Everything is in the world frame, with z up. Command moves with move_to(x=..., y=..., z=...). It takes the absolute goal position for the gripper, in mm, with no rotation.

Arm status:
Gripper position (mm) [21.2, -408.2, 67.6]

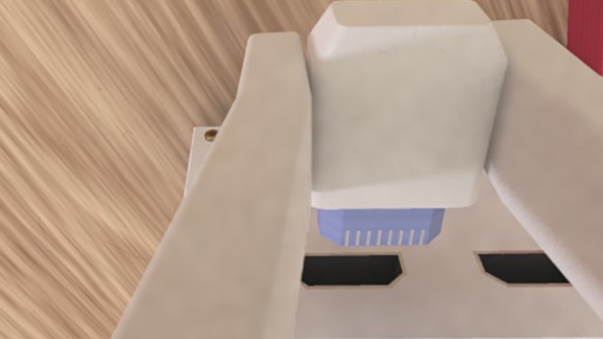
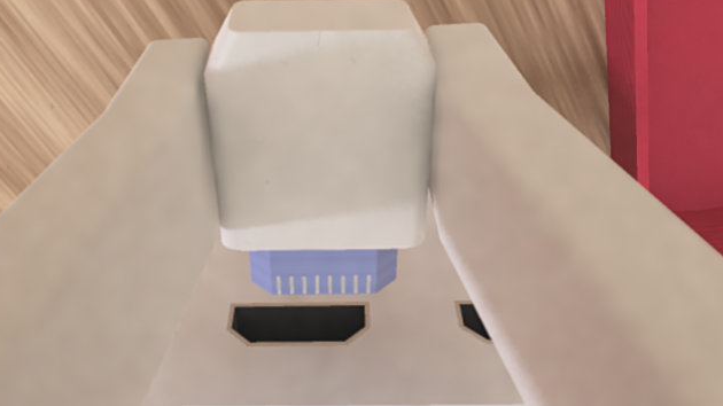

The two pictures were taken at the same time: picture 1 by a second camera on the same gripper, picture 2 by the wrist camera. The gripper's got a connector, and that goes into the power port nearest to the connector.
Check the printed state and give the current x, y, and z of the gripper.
[21.2, -408.2, 67.6]
